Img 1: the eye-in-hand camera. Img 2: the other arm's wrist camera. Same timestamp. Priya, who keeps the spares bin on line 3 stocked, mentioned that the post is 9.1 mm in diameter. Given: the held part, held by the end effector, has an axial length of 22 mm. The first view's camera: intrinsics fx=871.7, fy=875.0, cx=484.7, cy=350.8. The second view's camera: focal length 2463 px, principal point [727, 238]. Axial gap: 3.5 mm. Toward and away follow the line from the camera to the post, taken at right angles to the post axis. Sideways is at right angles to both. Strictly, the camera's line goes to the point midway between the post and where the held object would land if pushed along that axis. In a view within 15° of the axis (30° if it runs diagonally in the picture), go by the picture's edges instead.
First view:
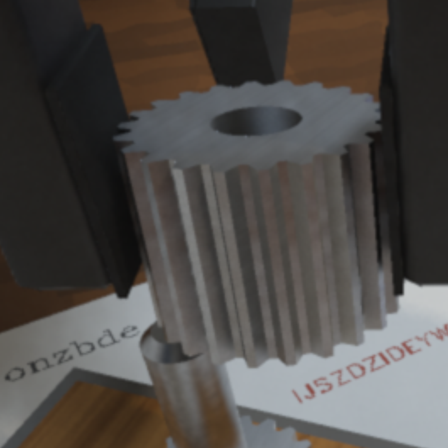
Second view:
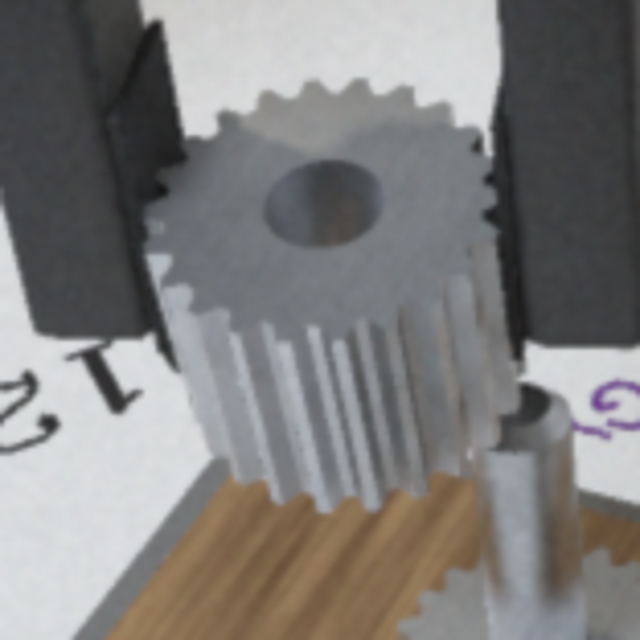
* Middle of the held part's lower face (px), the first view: [282, 300]
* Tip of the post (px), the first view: [175, 327]
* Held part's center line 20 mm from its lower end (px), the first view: [258, 136]
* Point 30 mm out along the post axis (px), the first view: [105, 96]
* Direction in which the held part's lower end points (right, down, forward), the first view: [0.00, 0.83, 0.55]
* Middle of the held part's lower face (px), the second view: [360, 376]
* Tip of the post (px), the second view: [518, 404]
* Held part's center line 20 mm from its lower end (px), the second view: [327, 218]
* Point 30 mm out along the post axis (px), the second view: [491, 120]
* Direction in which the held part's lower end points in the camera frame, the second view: [0.02, 0.67, 0.75]
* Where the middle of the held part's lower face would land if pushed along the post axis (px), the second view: [364, 406]
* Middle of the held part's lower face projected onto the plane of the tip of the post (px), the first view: [286, 322]
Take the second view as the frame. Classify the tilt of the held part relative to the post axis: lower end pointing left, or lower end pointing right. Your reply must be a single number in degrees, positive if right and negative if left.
+2
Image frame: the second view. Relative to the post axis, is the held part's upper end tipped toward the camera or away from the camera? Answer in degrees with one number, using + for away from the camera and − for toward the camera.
-10
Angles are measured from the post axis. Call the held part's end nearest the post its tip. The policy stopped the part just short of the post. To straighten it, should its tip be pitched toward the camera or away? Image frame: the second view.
Its tip should be pitched toward the camera.
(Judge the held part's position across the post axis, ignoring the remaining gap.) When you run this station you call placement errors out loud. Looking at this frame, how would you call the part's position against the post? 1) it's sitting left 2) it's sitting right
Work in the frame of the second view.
1
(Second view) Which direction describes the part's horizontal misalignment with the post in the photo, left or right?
Left
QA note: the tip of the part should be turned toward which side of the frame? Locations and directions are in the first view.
Right
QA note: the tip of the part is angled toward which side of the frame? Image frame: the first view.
Left
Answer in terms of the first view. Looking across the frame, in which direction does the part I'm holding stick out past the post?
To the right.
